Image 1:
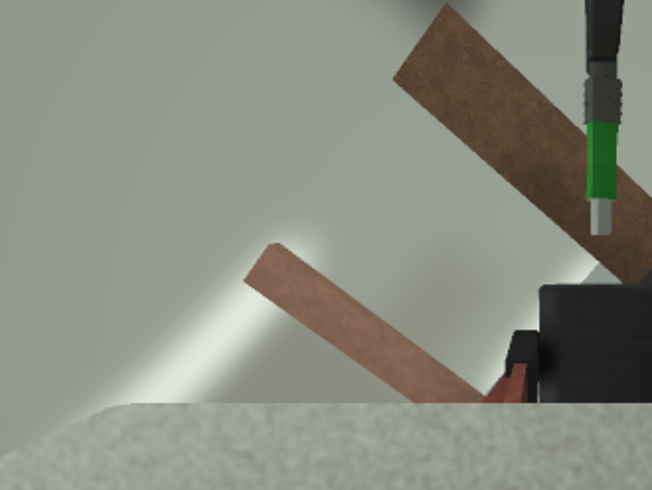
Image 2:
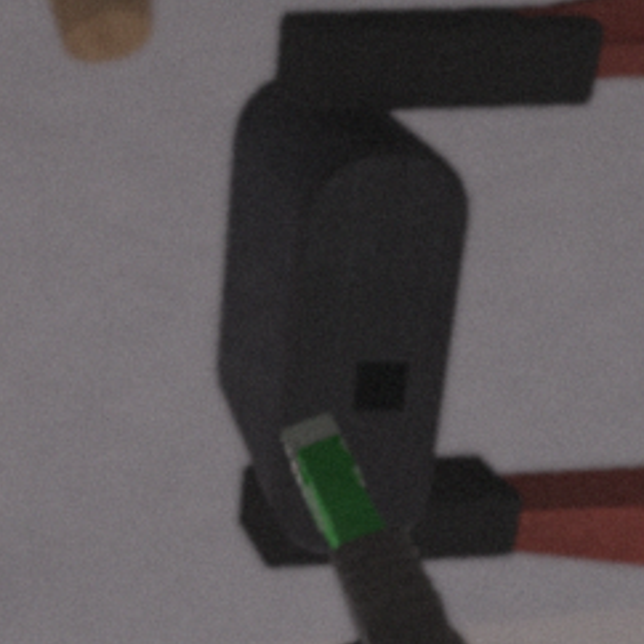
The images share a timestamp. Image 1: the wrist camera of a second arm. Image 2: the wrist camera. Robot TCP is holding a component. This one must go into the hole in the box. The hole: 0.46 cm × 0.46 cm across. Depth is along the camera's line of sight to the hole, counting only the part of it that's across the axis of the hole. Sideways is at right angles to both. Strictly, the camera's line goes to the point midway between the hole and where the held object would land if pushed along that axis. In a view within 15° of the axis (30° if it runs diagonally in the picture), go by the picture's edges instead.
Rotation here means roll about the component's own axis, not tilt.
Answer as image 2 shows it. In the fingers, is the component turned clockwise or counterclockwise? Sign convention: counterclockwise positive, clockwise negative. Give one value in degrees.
23
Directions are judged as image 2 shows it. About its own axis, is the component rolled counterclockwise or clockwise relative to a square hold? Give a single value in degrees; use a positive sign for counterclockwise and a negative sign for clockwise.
23
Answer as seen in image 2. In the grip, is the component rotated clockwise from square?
No
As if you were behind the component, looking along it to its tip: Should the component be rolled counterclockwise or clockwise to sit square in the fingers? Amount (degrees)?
23 deg clockwise
